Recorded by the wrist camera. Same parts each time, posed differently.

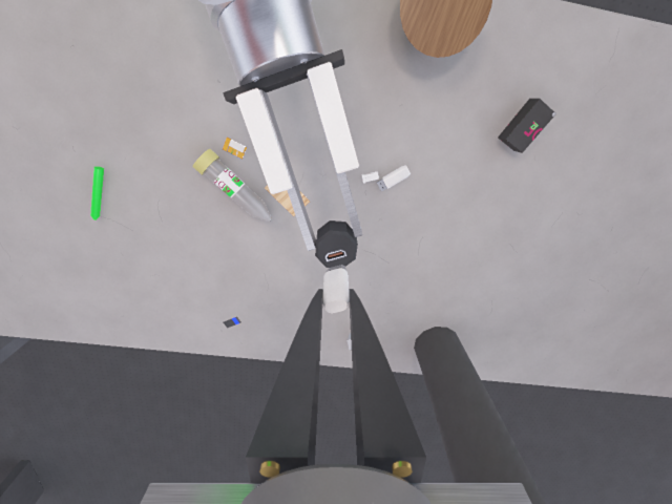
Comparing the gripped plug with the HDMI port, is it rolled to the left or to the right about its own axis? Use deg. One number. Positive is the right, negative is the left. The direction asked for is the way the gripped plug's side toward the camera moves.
0
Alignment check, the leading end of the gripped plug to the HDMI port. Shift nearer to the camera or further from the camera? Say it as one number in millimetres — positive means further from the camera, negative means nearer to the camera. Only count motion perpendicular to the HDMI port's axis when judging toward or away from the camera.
0.0
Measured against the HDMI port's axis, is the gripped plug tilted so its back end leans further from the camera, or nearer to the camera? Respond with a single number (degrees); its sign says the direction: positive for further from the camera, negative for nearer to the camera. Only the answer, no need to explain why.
0

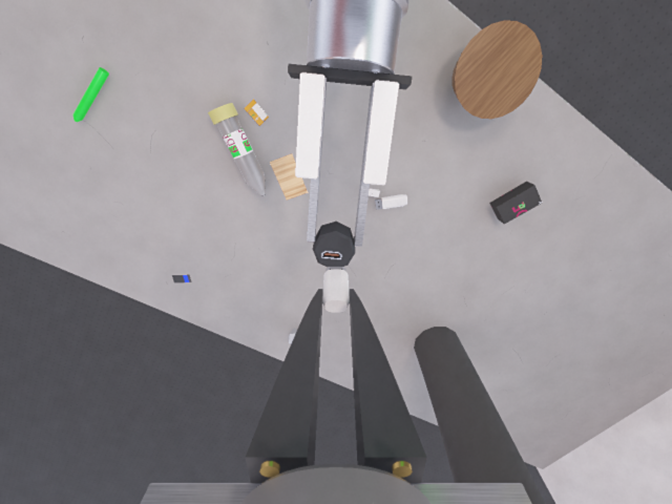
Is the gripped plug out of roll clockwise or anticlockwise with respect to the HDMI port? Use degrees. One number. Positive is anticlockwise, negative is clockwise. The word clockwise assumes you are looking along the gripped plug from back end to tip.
5
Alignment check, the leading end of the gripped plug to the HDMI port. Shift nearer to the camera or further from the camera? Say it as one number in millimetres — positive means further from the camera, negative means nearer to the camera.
3.2
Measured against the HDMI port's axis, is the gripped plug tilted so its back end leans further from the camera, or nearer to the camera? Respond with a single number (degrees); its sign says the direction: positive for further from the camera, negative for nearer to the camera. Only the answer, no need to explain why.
0

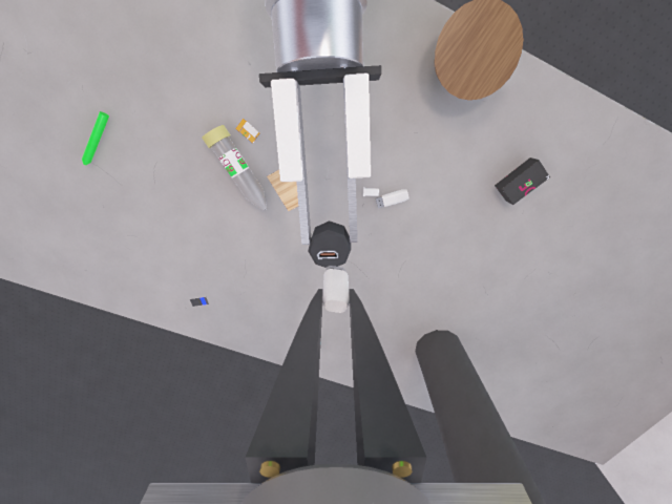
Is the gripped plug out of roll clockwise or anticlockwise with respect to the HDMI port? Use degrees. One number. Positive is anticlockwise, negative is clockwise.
-12
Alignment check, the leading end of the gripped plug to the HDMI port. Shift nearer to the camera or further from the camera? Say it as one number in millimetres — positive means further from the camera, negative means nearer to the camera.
1.6
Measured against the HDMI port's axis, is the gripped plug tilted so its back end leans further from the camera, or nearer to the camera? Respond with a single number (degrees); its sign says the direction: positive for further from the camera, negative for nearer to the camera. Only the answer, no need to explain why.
2

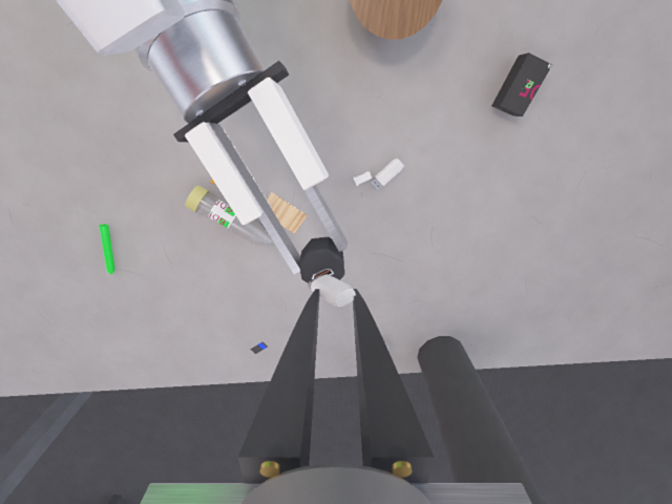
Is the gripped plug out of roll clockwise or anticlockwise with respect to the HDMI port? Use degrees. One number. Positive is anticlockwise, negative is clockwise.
-14
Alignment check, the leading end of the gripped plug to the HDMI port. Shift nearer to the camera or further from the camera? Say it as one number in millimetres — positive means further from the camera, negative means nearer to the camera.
-2.4
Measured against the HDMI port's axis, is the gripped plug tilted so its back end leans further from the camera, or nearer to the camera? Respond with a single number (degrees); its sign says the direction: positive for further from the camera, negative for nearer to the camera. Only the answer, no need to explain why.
-20

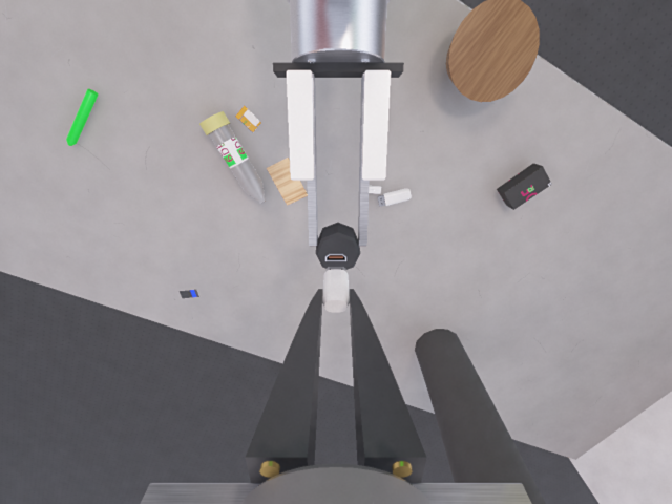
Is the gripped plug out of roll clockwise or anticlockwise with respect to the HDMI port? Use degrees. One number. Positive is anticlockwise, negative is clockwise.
0
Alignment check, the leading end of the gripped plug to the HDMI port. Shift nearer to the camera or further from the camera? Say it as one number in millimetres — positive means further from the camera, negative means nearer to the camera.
0.0
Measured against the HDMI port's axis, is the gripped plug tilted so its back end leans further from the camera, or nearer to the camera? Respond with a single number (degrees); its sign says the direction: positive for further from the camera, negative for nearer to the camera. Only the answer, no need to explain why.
0

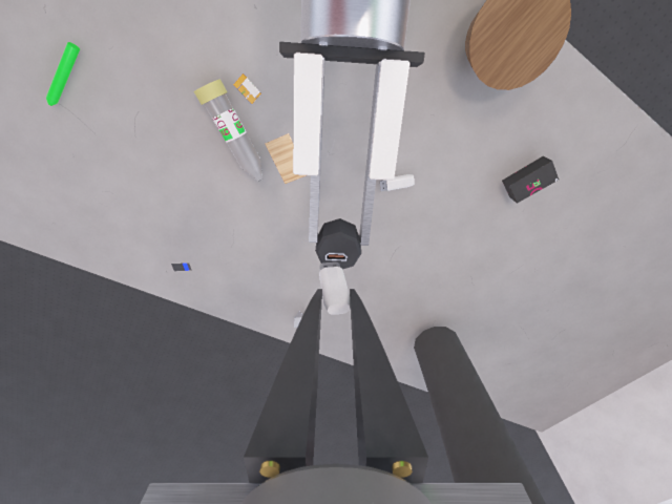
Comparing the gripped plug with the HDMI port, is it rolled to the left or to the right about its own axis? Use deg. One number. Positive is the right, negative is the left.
-4
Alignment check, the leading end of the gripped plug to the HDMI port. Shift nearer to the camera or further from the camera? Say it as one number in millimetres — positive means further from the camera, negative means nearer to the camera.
1.3
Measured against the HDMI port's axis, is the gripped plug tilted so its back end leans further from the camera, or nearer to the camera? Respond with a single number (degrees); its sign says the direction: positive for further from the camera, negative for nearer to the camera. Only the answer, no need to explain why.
1

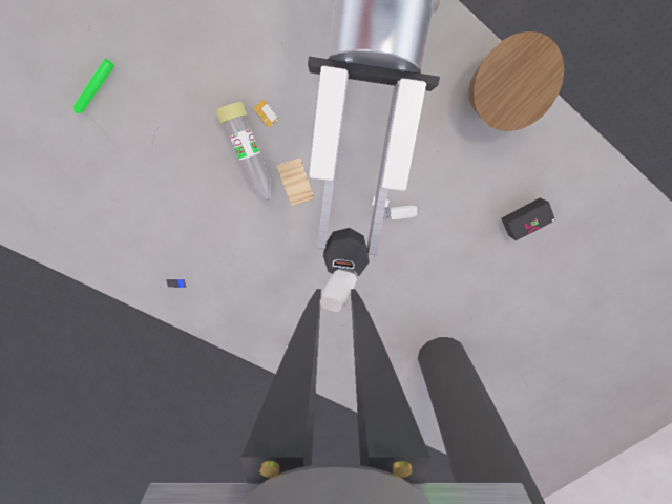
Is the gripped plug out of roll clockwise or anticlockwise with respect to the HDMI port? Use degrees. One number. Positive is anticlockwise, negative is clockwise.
0
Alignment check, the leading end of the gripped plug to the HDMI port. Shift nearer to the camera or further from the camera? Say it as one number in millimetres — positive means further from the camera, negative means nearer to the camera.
-2.1
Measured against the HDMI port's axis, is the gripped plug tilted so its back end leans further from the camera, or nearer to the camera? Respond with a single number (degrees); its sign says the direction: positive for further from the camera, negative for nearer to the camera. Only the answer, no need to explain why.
-2
